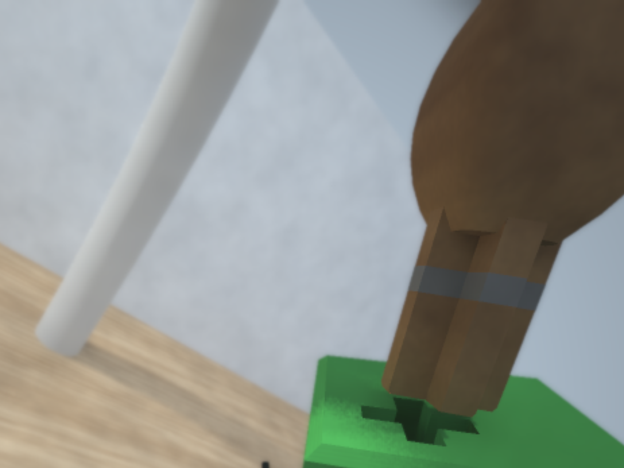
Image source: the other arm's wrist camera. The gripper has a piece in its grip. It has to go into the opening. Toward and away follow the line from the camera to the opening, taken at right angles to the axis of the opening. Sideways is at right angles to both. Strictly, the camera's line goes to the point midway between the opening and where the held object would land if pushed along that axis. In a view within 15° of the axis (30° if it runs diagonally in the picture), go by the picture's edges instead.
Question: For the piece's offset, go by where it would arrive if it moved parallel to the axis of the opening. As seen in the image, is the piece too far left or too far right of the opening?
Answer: Too far right
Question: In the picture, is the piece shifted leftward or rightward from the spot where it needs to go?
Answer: It's shifted rightward.
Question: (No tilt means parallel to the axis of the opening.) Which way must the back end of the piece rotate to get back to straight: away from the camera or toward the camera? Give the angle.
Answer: Toward the camera, 8°
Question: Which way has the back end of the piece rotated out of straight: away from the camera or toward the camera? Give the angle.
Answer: Away from the camera, 8°
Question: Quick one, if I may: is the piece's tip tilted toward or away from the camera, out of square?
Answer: Toward
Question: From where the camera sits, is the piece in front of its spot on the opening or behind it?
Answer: behind
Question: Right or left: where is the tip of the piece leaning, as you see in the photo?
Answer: left
